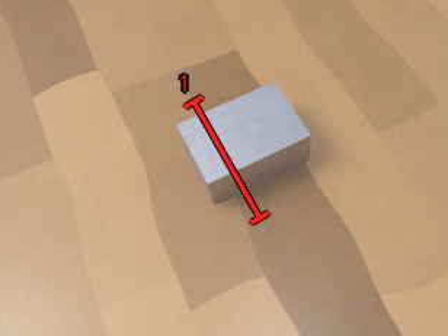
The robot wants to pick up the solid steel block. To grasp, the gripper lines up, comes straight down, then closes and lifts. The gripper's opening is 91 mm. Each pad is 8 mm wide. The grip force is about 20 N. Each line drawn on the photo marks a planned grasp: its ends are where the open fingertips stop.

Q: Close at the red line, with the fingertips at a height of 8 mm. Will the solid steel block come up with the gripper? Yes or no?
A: Yes
